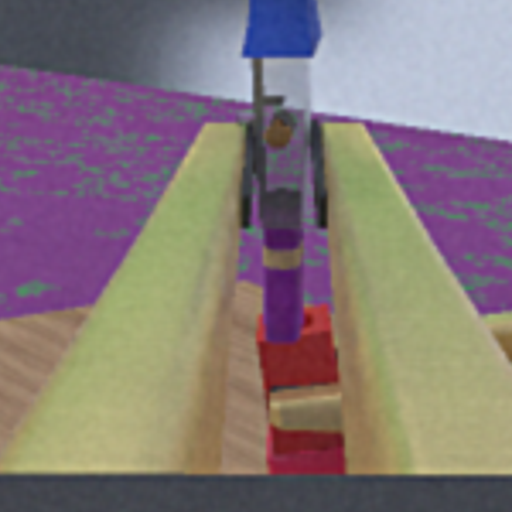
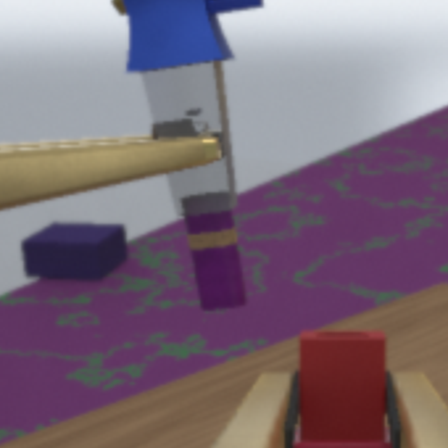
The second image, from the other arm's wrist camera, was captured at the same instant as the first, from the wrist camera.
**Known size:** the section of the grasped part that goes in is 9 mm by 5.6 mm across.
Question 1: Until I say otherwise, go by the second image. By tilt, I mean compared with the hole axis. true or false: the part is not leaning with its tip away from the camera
false
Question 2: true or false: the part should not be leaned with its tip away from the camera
true
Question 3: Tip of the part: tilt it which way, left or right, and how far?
9° to the left
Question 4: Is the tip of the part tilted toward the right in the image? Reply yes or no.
yes
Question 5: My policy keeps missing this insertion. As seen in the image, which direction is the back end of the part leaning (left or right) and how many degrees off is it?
Left, 9 degrees
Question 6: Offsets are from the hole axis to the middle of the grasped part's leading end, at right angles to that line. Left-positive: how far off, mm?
22.5 mm
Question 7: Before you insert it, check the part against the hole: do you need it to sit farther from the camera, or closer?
Closer
